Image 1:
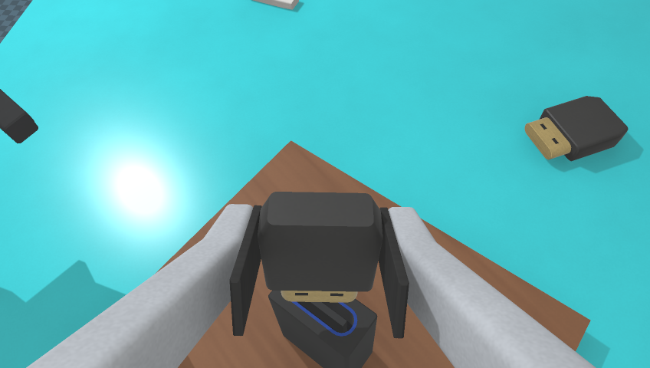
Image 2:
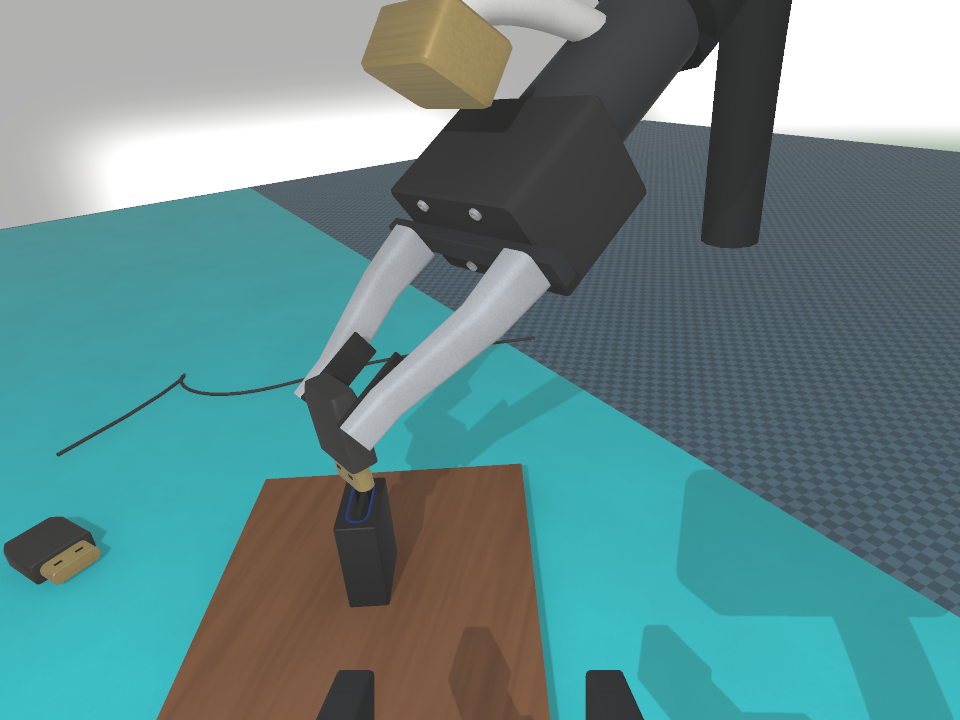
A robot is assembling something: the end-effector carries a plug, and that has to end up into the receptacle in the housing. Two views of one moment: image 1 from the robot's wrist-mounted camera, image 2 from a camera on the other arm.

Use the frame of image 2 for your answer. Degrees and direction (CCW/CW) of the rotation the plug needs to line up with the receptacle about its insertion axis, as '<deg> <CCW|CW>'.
37 CW
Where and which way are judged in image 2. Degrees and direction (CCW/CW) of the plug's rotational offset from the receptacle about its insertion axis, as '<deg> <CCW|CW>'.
37 CCW
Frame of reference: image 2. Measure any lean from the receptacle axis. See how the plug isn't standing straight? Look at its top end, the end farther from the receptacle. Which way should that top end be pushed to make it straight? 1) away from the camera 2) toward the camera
2
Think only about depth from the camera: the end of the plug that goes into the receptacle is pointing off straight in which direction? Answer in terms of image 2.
Toward the camera
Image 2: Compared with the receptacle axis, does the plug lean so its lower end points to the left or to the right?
right
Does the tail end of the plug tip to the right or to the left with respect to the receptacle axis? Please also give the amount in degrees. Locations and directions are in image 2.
left, 5°
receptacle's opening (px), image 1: [321, 305]
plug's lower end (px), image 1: [319, 291]
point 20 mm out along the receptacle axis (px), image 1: [318, 280]
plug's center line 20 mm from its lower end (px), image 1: [319, 256]
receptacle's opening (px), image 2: [360, 502]
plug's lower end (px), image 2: [355, 478]
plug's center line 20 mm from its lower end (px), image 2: [342, 435]
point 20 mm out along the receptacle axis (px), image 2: [352, 460]
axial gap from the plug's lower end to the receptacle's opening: 11.6 mm
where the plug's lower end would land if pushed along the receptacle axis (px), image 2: [360, 502]
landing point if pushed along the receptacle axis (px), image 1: [321, 305]
